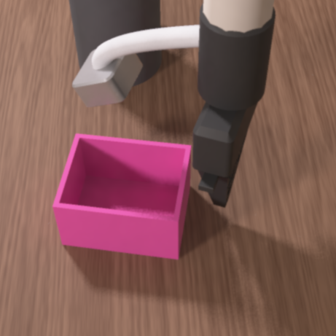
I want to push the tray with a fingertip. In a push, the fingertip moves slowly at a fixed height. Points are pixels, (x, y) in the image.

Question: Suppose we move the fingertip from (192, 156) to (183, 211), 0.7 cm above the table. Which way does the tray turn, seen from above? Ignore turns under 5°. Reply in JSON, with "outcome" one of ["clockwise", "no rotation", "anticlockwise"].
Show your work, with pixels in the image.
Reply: In the image, it goes mostly down.
The center of mass is at (126, 199). Projected to the push's height, it's at (127, 209).
The push's line passes right of the center of mass.
Pushing down, right of the center of mass, turns it clockwise.
Answer: {"outcome": "clockwise"}
